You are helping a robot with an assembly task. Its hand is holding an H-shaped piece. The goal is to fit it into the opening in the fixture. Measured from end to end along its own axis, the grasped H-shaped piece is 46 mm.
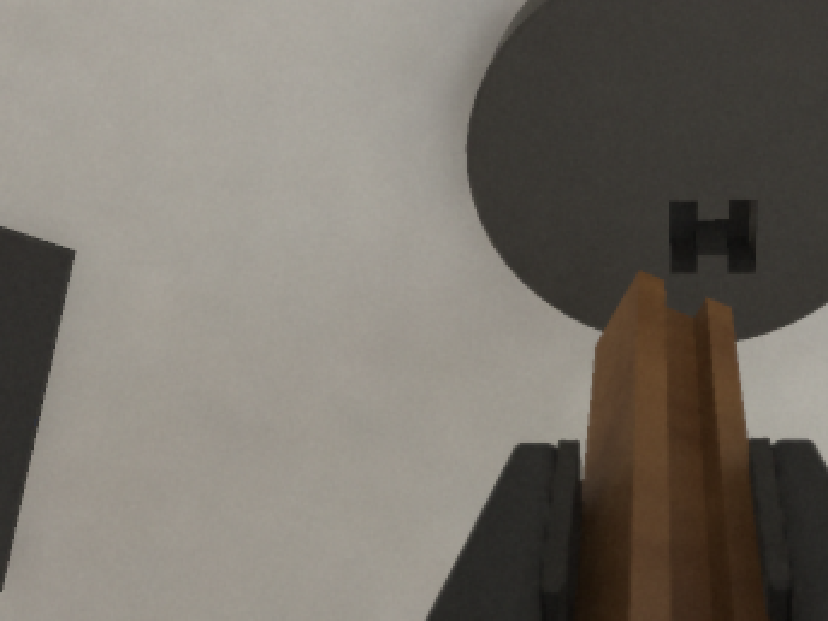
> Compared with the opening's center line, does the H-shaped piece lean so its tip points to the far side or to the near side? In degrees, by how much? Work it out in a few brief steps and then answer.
Tip at [662, 322]
30 mm back along its center line: [665, 541]
If it were straight, that would be at [665, 541]
The difference has a component of 0.0 px to the far side
At about 7.76 px/mm, that's 0.0 / 7.76 = 0.0 mm
Its tail end leans asin(0.0 / 30) = 0° that way
So: 0°
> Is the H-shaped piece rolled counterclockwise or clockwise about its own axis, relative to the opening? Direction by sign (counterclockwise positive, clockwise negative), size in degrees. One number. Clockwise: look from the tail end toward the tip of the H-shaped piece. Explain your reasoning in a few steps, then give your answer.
Across its tip, its midline runs from [622, 306] to [702, 338]
Matched to the opening, that would run from [618, 323] to [707, 321]
So it's rolled about 27° clockwise
So: -27
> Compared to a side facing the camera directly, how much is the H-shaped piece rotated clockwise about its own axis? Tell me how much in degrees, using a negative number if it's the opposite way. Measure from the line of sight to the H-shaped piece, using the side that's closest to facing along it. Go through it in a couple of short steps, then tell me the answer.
Across its tip, its midline runs from [622, 306] to [702, 338]
Square to the camera, that would run from [618, 323] to [707, 321]
So it's rolled about 27° clockwise
So: 27
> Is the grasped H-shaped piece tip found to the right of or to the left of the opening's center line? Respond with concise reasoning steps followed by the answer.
Tip at [662, 322], opening at [712, 238]
Gap along the axis ≈ 25.5 mm
Pushed straight in, it lands at [661, 209]
Its miss has a component of 49.9 px left
Scale that way ≈ 6.56 px/mm
Offset = 49.9 / 6.56 = 7.6 mm
So: Left
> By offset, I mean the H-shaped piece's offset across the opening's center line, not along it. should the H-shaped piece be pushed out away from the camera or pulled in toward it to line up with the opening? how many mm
pushed out away from the camera, 5.7 mm
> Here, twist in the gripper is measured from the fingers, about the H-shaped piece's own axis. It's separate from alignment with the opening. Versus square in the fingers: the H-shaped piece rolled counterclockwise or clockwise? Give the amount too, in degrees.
Clockwise, 27°
